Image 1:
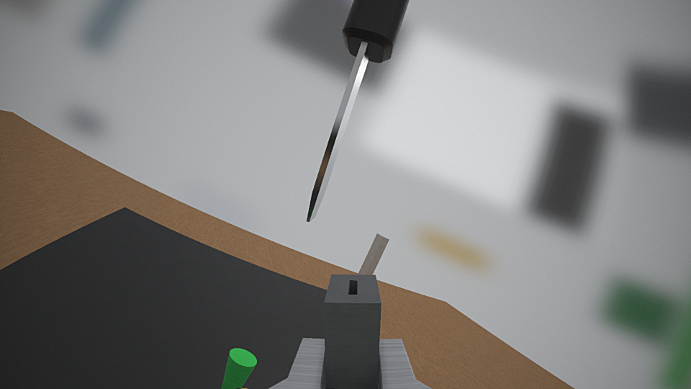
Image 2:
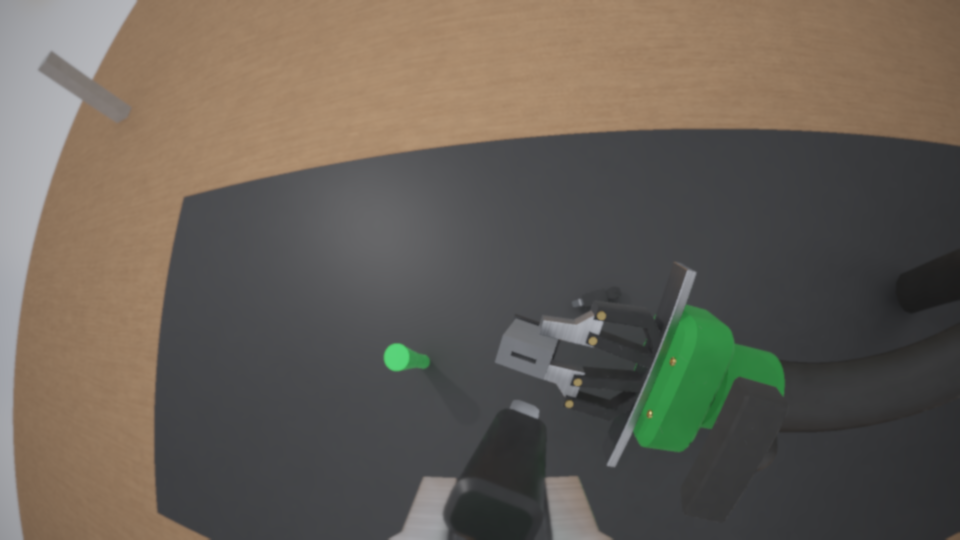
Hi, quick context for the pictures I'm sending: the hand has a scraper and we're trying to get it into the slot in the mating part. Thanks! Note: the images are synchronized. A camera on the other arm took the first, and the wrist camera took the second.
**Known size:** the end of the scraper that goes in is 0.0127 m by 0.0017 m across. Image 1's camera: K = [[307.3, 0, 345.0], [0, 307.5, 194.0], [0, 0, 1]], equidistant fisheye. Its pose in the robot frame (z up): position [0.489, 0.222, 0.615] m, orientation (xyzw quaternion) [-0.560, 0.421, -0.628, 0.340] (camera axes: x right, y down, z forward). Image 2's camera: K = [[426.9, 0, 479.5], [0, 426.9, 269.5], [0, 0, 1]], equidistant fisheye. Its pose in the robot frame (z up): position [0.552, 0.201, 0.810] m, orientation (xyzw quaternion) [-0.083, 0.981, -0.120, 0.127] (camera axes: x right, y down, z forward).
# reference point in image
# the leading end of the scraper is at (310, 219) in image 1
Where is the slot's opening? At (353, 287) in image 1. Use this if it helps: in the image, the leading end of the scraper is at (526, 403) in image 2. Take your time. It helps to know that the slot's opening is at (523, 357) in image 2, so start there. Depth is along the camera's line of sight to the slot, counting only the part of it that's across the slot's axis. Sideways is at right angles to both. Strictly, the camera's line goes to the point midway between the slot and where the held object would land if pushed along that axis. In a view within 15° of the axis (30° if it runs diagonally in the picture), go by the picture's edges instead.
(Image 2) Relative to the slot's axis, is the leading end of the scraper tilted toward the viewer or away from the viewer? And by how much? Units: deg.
Away, 18°

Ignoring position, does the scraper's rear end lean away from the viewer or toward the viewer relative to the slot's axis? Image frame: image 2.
Toward

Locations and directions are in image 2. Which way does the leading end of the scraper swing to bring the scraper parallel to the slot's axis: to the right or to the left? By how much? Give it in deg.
Right, 1°

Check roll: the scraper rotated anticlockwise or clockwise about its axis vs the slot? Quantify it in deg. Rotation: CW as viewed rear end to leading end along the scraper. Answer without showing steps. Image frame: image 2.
Clockwise, 2°

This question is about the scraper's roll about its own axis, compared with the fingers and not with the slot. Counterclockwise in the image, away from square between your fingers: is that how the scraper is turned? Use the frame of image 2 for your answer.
No

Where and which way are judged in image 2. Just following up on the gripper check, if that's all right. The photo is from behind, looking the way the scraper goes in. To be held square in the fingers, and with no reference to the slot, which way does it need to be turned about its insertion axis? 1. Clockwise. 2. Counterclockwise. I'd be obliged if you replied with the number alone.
2

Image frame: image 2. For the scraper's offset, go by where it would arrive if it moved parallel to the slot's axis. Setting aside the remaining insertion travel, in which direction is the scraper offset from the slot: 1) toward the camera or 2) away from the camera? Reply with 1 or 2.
2

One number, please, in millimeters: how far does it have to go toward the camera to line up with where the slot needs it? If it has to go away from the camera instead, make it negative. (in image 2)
+10.9 mm
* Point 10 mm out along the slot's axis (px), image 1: (353, 257)
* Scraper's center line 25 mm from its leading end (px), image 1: (337, 133)
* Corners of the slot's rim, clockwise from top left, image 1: (349, 280), (357, 280), (357, 294), (348, 294)
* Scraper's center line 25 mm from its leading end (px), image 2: (523, 415)
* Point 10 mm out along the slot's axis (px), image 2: (519, 364)
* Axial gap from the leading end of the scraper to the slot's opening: 23.4 mm
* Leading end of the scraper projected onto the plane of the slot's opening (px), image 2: (534, 383)
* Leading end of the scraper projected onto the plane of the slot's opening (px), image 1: (311, 297)

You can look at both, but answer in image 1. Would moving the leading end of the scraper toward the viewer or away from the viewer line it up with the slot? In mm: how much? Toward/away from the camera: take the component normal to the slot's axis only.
Away, 9.1 mm

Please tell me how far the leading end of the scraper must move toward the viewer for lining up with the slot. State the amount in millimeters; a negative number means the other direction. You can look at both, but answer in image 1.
-9.1

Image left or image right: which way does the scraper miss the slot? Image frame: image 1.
Image left
